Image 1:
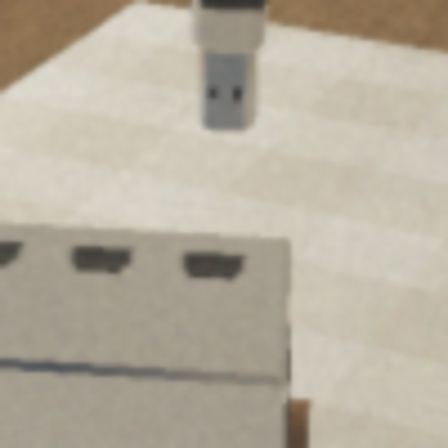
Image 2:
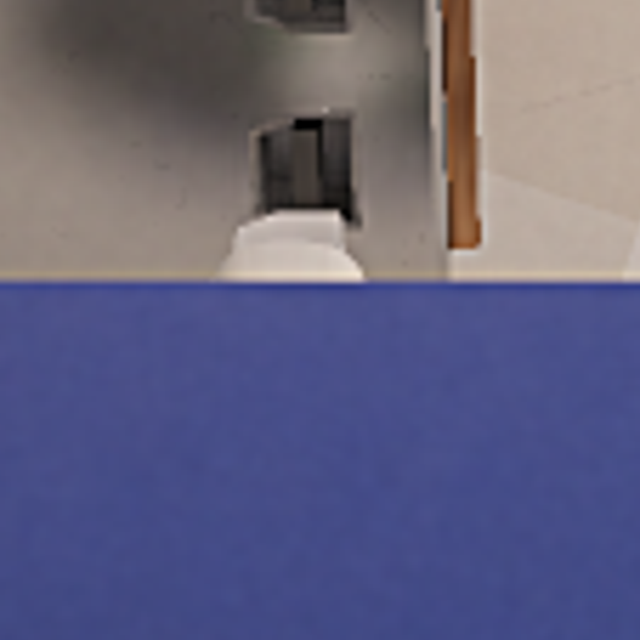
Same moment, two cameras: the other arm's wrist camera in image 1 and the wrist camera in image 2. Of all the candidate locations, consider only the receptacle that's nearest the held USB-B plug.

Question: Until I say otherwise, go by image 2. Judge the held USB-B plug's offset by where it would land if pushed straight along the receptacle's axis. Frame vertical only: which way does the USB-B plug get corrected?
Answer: Toward the top

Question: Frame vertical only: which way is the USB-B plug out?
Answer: Toward the bottom
